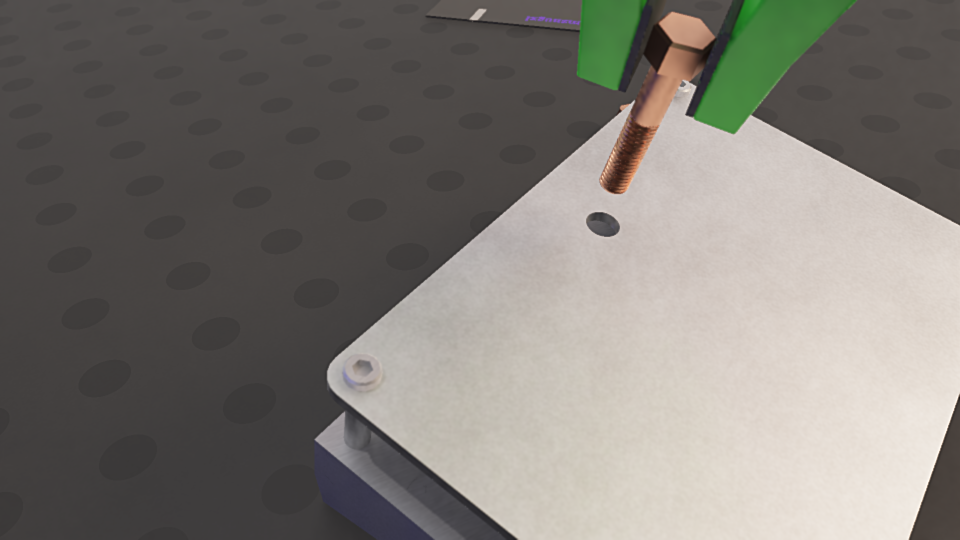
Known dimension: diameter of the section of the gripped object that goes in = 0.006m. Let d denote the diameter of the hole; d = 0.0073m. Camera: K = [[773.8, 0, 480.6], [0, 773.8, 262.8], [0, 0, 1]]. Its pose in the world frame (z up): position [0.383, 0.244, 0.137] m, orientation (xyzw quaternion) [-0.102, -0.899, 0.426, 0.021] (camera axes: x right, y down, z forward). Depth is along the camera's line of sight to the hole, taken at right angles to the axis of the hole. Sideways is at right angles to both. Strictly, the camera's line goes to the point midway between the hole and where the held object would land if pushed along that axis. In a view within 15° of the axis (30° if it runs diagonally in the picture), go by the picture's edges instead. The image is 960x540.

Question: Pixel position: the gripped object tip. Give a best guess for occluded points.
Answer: (613, 184)
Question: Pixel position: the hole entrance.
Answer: (602, 224)
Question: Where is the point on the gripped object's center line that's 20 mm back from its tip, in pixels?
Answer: (650, 107)
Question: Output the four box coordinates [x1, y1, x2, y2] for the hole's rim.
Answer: [586, 211, 619, 236]
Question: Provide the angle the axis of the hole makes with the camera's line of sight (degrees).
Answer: 48
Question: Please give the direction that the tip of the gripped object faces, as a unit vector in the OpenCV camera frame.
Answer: [-0.19, 0.59, 0.78]
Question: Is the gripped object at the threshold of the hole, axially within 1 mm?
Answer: no
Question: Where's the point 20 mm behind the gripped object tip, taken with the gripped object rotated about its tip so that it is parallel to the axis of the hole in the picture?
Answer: (645, 101)
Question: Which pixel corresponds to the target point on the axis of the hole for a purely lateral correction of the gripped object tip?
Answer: (620, 180)
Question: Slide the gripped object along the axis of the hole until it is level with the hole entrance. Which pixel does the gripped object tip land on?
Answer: (596, 228)
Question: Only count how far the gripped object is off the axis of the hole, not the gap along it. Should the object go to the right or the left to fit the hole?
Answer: It should go to the right.
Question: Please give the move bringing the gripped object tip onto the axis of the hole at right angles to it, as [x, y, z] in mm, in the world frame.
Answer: [-1.8, -1.0, -0.1]
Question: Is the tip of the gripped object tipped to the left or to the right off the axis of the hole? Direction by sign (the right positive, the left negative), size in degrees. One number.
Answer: -3
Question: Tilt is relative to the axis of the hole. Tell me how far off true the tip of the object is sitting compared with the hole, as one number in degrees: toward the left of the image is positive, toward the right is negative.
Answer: 3°
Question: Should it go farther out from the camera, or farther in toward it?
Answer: Farther out from the camera, 1.8 mm.
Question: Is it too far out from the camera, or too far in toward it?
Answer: Too far in toward the camera, 1.8 mm.
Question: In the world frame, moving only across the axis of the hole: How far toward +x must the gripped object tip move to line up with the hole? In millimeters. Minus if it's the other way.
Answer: -1.8
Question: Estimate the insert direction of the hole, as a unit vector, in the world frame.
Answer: [0.17, -0.19, -0.97]
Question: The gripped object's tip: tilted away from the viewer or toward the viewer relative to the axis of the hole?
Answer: away
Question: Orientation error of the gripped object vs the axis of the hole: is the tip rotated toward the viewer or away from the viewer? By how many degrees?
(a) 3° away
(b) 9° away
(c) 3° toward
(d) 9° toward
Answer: a
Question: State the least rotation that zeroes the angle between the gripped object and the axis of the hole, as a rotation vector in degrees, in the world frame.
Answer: [5, 1, 1]
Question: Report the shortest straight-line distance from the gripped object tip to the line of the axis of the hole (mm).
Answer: 2.1
